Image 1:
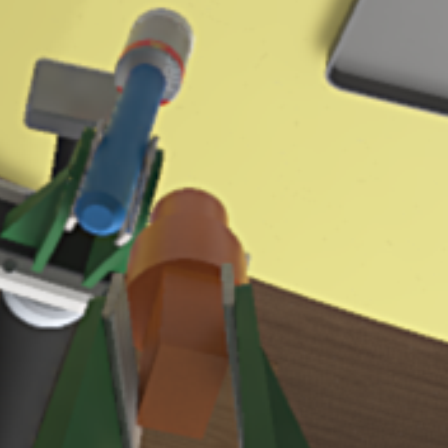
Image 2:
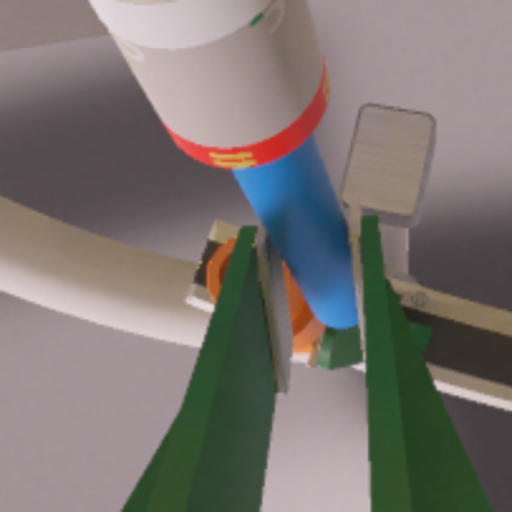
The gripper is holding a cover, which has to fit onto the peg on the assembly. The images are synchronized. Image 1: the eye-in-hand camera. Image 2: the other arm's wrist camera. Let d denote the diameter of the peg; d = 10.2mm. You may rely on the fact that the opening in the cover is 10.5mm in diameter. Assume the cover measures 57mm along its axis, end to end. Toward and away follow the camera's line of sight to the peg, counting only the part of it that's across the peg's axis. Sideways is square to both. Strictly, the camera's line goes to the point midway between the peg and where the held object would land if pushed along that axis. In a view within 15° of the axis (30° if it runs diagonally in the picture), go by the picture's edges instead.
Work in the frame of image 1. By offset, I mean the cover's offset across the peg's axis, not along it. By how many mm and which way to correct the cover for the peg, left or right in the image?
16.9 mm left

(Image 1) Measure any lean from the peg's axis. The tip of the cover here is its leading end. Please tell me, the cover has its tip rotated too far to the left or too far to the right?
Too far to the left.

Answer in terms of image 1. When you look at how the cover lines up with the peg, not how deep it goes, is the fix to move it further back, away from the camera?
Yes

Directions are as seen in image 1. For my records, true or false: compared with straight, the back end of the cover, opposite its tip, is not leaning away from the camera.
True
